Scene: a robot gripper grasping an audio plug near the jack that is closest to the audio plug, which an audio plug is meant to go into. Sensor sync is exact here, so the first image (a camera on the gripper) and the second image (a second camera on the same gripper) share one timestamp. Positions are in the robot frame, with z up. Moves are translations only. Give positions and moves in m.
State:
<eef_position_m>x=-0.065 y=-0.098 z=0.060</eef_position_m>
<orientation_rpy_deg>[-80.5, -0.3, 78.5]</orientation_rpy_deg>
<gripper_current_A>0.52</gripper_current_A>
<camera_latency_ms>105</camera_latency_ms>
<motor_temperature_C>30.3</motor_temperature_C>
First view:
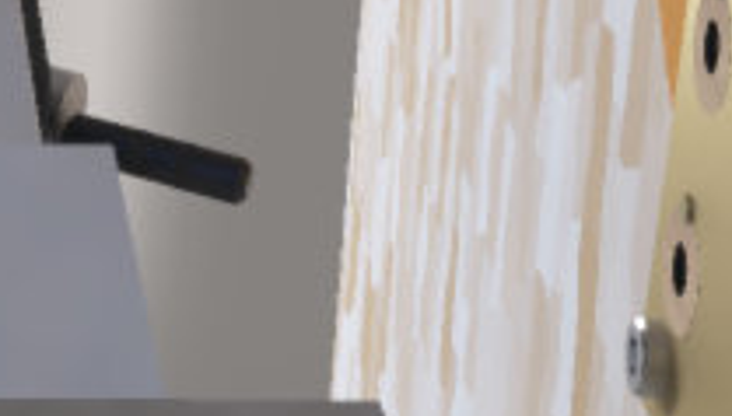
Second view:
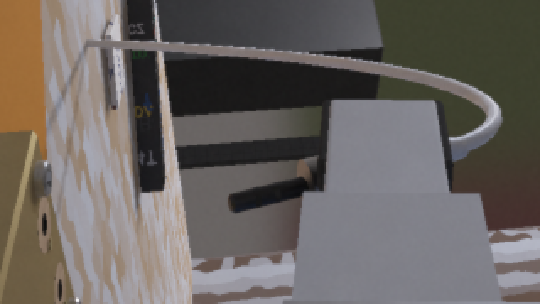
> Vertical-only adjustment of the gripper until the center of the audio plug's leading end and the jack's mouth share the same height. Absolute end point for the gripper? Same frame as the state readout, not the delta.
x=-0.065 y=-0.098 z=0.030
